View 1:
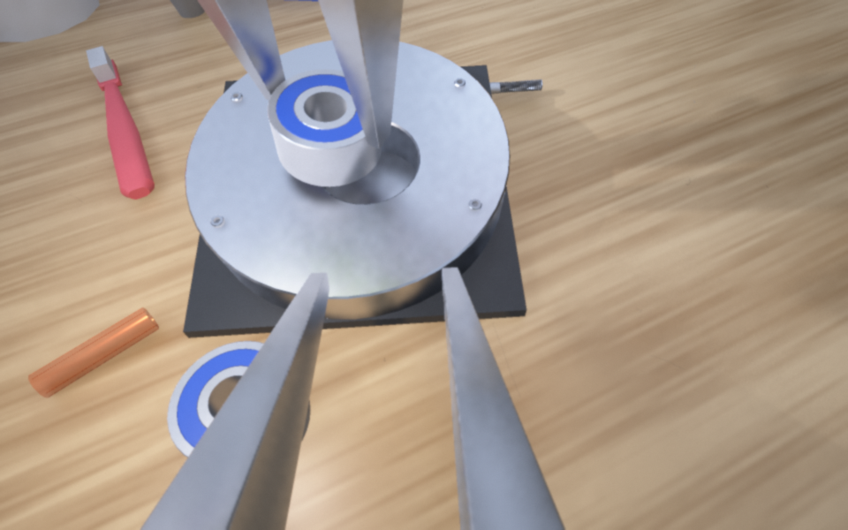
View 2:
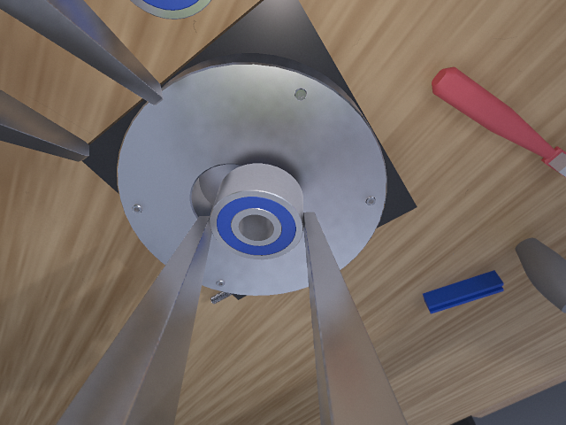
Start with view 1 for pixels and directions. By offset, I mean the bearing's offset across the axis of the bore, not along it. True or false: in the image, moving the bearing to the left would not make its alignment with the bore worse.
False
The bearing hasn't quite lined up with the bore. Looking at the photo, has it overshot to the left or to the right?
It has overshot to the left.
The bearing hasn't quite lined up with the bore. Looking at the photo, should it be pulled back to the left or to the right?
It should be pulled back to the right.
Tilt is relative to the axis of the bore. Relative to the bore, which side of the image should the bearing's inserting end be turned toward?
Right
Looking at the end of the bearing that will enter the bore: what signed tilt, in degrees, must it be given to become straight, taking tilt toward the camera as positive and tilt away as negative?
-2°
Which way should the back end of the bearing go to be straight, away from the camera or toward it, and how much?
Toward the camera, 2 degrees.
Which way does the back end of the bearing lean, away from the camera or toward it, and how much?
Away from the camera, 2 degrees.
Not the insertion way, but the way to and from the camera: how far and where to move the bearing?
7 mm closer to the camera
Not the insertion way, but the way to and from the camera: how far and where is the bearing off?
7 mm too far from the camera
